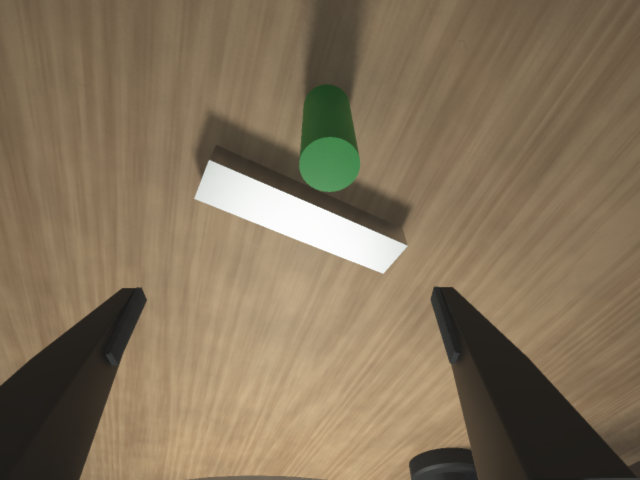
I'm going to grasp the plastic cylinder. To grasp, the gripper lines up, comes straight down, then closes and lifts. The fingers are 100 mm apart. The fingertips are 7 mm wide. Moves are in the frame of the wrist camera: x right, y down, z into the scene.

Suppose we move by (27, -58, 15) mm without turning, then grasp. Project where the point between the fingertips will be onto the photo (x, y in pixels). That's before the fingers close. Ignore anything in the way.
(361, 139)

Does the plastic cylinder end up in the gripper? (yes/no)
no

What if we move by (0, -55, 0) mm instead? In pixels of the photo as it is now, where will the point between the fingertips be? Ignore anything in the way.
(288, 134)

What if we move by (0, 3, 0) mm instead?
(288, 300)

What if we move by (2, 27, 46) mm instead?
(301, 336)

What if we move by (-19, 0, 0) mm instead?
(235, 292)

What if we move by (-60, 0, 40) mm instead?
(163, 280)

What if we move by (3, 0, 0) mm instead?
(295, 292)

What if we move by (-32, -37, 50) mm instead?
(231, 200)

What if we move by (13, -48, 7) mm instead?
(326, 160)
